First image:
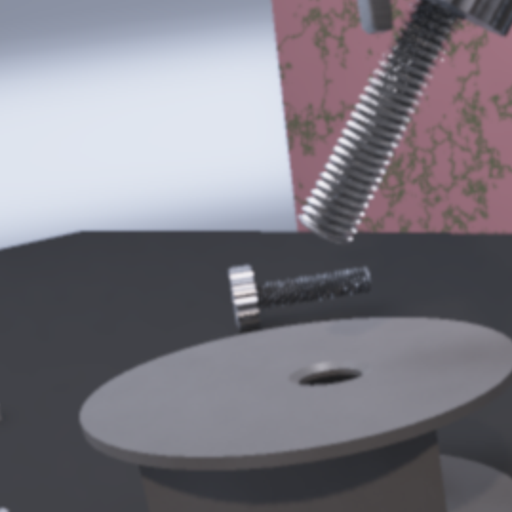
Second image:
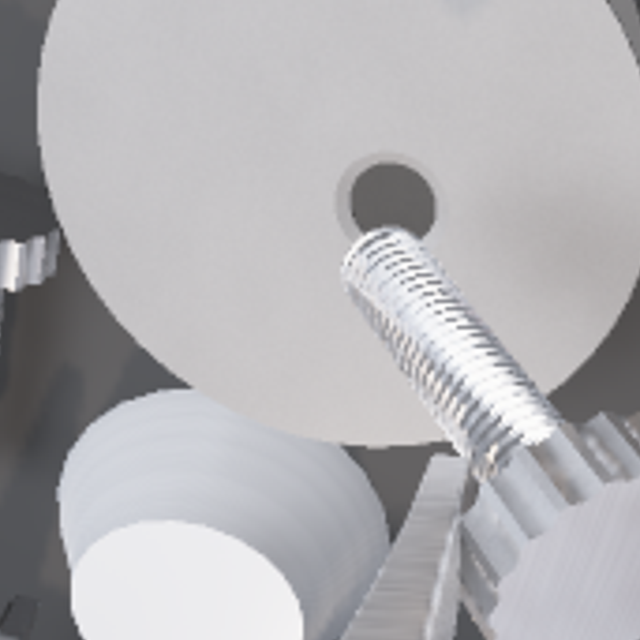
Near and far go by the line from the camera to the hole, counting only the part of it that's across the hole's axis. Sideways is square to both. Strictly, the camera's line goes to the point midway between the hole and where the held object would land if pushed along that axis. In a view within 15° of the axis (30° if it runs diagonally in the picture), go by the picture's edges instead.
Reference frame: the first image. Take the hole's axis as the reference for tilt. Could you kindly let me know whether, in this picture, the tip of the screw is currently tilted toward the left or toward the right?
The tip is tilted toward the left.

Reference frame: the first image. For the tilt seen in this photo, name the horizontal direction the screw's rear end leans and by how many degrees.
Right, 33°

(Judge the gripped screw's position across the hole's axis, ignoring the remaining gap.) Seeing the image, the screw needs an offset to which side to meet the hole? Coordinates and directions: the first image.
The left

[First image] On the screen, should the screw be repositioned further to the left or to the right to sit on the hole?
It should be repositioned further to the left.

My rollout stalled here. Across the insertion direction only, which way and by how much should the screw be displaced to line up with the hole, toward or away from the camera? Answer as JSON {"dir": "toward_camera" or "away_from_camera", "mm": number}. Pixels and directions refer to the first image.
{"dir": "toward_camera", "mm": 4}

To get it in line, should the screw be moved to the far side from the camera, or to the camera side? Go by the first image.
To the camera side, 4 mm.
